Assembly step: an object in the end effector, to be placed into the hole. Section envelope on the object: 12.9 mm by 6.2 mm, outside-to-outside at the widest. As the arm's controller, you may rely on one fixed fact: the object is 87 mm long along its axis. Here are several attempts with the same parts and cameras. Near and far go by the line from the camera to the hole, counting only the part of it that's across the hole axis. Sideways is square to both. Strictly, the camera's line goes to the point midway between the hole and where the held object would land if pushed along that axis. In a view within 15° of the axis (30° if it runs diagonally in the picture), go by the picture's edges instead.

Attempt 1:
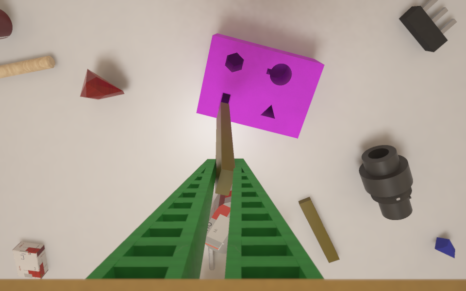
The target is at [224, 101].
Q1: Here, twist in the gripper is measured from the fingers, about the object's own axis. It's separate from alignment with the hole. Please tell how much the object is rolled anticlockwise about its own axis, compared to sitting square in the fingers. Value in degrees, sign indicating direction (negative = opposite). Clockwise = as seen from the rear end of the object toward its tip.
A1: -16
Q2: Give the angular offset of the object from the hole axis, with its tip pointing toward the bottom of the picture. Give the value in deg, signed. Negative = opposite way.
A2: -4
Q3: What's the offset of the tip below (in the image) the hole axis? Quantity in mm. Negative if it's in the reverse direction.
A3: -2.1
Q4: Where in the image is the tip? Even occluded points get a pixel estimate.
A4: [222, 111]
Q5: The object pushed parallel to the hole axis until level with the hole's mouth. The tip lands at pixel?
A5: [226, 99]

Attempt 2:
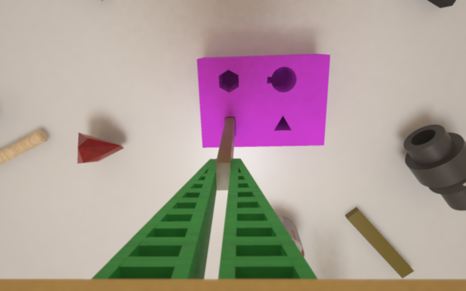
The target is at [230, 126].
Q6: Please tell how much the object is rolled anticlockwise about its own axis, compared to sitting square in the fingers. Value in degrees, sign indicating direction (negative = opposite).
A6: 0
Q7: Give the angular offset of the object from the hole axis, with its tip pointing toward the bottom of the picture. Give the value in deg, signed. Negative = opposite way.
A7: 0
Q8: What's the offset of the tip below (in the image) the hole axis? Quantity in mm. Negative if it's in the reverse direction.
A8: 0.0
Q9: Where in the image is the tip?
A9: [230, 126]
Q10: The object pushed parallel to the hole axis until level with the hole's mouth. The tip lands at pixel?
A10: [230, 126]

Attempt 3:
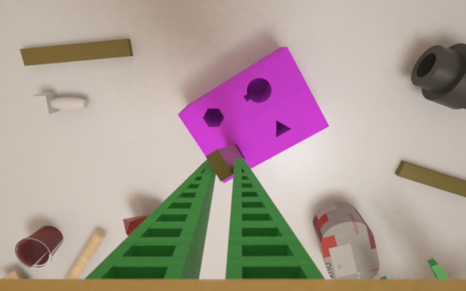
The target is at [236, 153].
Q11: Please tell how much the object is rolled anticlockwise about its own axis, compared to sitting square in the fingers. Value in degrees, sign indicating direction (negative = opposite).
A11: 30
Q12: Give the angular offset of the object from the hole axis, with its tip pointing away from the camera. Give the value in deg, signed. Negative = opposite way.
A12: 16
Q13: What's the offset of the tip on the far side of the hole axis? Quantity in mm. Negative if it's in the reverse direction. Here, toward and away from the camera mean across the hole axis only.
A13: -1.4
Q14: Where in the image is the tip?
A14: [235, 153]
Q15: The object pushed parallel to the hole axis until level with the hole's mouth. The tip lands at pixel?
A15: [235, 152]

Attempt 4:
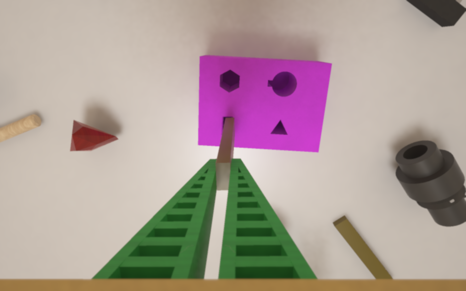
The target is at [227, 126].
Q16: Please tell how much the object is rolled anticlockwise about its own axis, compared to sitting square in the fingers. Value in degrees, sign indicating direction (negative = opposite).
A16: 0
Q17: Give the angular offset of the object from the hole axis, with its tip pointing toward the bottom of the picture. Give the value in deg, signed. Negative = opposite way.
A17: 0
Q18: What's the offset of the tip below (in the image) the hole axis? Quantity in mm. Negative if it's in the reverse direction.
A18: 0.1
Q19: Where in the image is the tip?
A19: [230, 126]
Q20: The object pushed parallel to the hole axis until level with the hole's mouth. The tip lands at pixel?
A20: [230, 126]

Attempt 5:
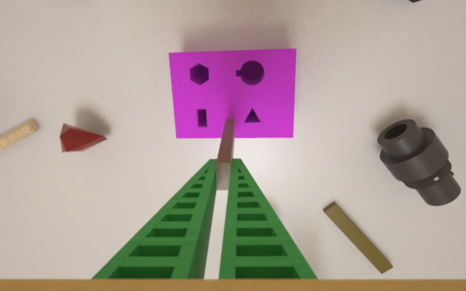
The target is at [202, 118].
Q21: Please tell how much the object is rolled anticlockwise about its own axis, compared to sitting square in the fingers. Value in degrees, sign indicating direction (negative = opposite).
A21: -1
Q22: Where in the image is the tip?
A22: [230, 126]
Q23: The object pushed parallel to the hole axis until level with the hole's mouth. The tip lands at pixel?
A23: [231, 123]

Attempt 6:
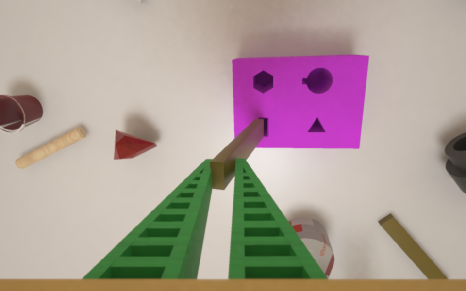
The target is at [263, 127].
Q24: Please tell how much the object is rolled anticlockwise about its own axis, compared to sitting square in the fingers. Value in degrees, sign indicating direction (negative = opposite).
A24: 0
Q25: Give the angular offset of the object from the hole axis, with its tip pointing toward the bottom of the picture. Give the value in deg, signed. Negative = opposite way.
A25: 0
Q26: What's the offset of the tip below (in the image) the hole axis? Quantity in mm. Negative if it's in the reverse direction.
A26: -0.3
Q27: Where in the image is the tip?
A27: [259, 128]
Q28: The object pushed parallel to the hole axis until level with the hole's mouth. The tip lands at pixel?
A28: [259, 126]

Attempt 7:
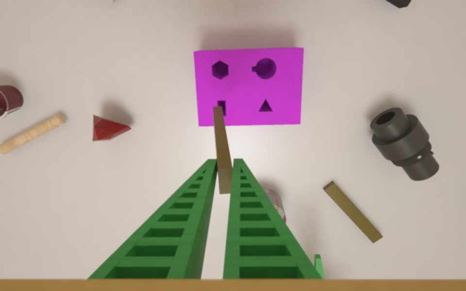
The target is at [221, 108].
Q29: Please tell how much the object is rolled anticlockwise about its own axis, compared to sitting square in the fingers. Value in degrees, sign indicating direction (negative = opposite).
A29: 0
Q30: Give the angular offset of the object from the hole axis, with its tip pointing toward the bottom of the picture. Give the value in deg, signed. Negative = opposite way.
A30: -6
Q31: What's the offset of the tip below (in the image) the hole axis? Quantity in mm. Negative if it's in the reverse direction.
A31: -4.7
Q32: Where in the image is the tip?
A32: [217, 115]
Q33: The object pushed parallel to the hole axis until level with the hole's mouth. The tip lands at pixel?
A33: [221, 102]

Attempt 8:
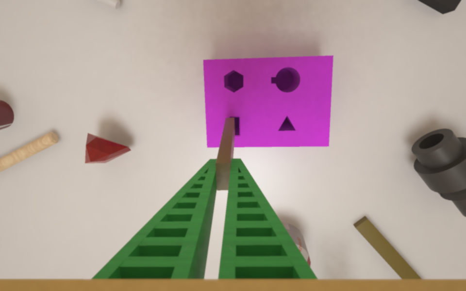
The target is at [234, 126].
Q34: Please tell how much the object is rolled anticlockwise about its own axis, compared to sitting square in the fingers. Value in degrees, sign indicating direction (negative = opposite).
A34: 0
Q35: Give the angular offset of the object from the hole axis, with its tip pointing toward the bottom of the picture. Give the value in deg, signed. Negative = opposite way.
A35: -5
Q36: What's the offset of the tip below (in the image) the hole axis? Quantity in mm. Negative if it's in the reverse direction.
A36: -0.2
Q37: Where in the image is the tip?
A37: [230, 126]
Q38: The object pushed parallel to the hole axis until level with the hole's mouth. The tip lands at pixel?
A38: [230, 126]
